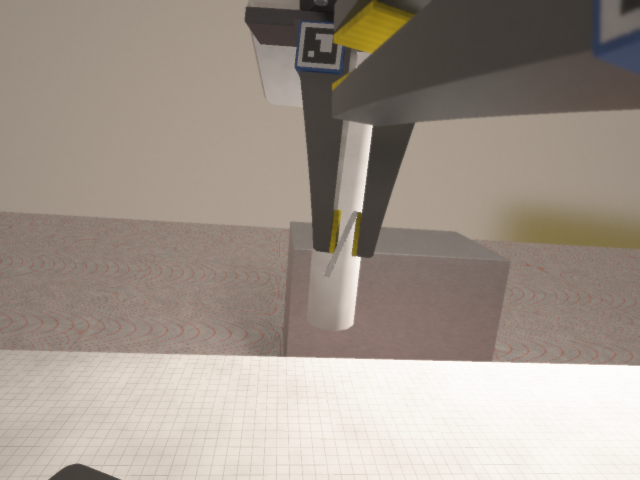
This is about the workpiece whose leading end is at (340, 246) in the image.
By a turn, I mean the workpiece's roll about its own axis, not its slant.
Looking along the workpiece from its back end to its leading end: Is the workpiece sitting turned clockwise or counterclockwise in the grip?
Counterclockwise

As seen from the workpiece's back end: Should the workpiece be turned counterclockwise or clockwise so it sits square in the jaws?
Clockwise

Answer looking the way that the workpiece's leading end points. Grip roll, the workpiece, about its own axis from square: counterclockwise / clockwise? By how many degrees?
Counterclockwise, 18°

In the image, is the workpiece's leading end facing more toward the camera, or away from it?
Toward
